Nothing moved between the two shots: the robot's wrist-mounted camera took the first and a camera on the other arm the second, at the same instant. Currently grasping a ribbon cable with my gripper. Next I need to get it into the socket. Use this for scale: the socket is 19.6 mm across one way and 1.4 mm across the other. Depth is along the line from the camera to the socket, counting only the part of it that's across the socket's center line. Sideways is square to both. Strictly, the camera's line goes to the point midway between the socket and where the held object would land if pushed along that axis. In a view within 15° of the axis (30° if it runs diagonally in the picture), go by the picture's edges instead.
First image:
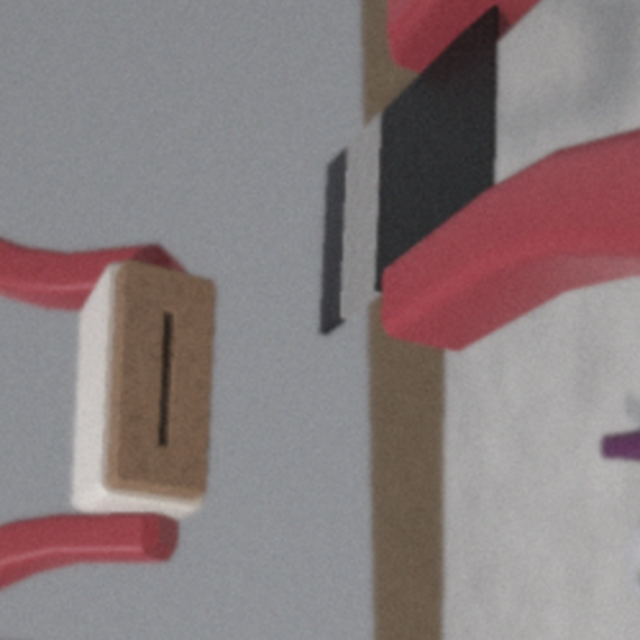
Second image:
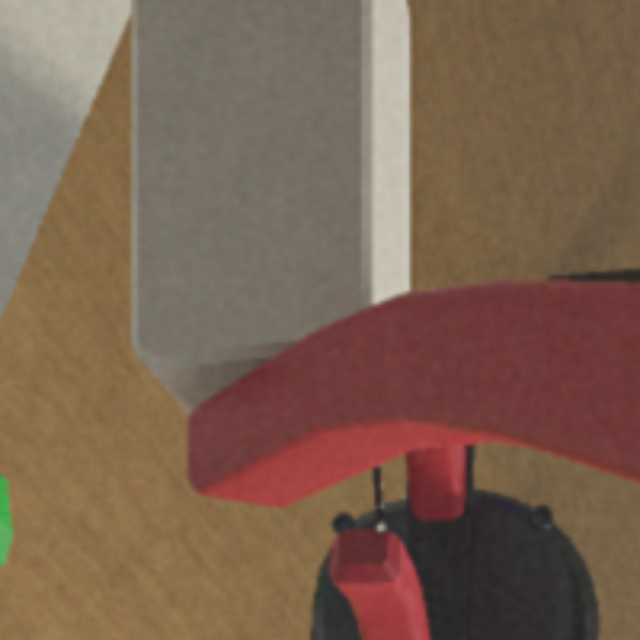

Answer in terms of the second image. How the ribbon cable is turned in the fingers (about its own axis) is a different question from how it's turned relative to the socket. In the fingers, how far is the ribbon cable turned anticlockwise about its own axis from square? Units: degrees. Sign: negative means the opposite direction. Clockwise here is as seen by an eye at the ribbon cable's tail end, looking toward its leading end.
-6
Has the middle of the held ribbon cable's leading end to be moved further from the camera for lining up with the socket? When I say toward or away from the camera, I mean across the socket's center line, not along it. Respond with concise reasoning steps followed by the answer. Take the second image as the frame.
The second image: leading end at [374, 440], socket at [319, 256]
The first image: leading end at [326, 250], socket at [167, 378]
Let g be the gap along the axis, d the offset away from the second image's camera, and s the offset to the right in the second image
s ≈ -3.0 mm
In the second image it looks 21.4 mm out along the axis: 0.46 g - 0.89 d - 0.02 s = 21.4
In the first image it looks 21.3 mm out along the axis: 0.39 g + 0.9 d - 0.21 s = 21.3
Solving: g = 49.4 mm, d = 1.6 mm
Answer: No
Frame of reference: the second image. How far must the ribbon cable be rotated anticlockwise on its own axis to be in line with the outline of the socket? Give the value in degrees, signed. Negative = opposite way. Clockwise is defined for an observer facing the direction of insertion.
+4
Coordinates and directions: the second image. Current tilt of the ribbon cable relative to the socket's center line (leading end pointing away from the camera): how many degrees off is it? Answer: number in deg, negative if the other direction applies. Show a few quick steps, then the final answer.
Leading end at [374, 440]
20 mm back along its center line: [377, 469]
If it were straight, that would be at [397, 486]
The difference has a component of 24.0 px further from the camera
At about 7.05 px/mm, that's 24.0 / 7.05 = 3.4 mm
Its tail end leans asin(3.4 / 20) = 10° that way, so its leading end points nearer to the camera
Answer: -10
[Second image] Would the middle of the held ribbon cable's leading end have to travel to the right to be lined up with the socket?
Yes
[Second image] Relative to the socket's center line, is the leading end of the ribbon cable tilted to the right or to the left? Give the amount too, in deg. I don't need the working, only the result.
Right, 4°
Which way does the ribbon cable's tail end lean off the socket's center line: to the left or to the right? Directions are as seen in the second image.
Left
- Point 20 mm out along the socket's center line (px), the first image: [209, 333]
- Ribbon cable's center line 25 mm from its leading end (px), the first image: [482, 111]
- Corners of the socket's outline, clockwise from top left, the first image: [165, 309], [174, 311], [168, 446], [159, 444]
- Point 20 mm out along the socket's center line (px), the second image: [360, 347]
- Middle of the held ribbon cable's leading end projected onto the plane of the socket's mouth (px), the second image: [280, 260]
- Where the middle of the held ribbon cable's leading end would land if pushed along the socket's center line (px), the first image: [189, 381]
